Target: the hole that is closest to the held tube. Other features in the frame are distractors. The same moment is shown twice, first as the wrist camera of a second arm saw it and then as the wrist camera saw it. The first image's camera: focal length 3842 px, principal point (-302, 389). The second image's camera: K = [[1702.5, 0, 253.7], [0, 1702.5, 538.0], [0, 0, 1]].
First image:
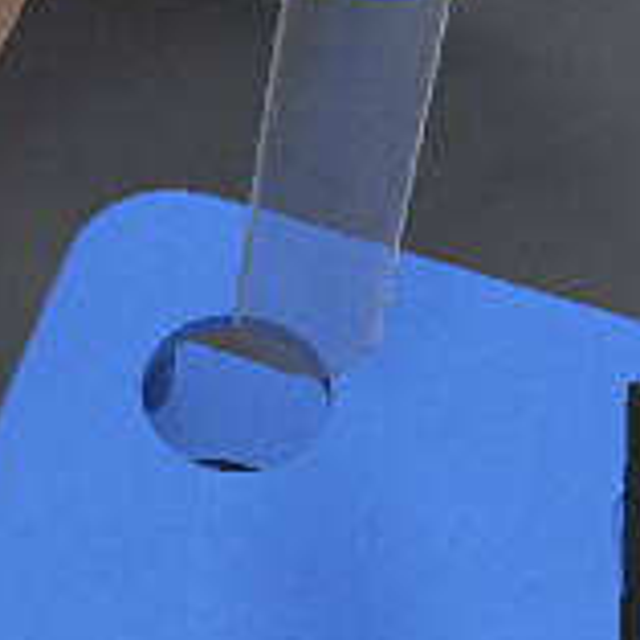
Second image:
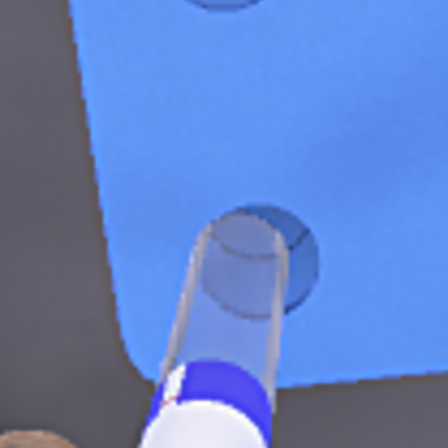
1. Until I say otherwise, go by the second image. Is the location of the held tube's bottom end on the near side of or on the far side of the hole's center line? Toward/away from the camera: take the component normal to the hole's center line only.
Near side

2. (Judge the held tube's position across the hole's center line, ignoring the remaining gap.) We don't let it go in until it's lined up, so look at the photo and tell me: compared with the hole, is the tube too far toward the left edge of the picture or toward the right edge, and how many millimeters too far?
Toward the left edge, 1.9 mm

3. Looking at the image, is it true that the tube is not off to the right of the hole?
Yes

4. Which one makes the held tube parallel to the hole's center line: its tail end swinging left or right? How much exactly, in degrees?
Right, 3.4°

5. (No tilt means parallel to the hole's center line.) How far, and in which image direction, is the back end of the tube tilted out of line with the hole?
3.4° to the left
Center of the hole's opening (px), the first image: (236, 392)
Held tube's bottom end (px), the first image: (306, 325)
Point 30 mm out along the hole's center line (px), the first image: (274, 122)
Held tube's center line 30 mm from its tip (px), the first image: (361, 21)
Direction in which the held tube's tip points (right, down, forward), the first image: [0.01, 0.61, 0.80]
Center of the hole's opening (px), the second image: (258, 263)
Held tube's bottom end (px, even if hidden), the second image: (240, 257)
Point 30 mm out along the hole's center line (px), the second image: (259, 378)
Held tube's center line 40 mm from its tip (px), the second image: (209, 429)
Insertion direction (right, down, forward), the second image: [0.00, -0.49, 0.87]
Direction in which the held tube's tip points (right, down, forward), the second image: [0.06, -0.50, 0.87]
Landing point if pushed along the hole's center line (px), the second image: (241, 231)
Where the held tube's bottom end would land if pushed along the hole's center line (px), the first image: (295, 391)

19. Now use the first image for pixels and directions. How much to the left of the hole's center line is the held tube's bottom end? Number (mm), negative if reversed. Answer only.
-4.0

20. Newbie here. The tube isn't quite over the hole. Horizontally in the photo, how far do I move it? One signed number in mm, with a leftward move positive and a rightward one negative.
+4.0 mm
